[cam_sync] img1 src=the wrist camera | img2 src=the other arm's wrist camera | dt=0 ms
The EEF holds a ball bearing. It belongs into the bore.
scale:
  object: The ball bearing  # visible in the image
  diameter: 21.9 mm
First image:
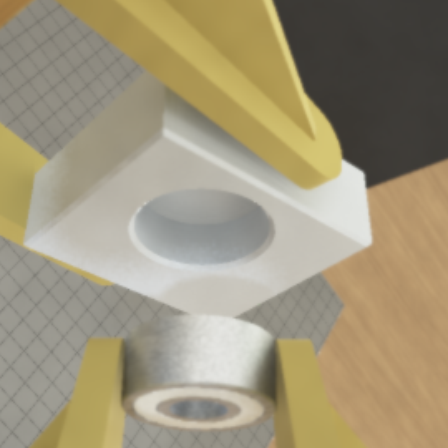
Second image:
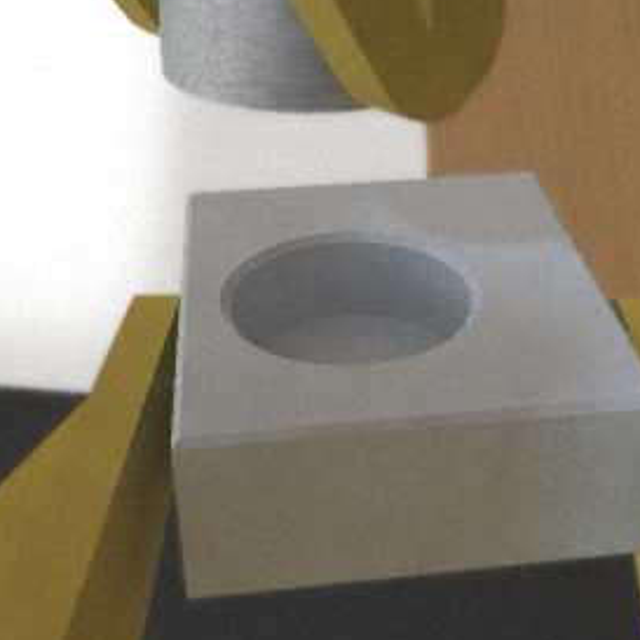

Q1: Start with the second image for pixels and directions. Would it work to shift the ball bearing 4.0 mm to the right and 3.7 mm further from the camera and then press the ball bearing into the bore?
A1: Not yet. Tilt the ball bearing's tail end 3.7 deg to the left and 2.3 deg nearer to the camera, pivoting on its leading end. Then make that move, and push it straight in.
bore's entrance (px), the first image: (201, 233)
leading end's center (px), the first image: (200, 345)
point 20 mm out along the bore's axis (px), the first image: (200, 340)
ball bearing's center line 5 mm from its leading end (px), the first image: (199, 378)
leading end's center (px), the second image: (297, 68)
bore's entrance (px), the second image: (350, 291)
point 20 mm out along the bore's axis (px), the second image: (345, 91)
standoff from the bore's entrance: 23.5 mm
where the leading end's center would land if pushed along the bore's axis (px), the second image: (308, 314)
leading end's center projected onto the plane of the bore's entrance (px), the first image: (202, 214)
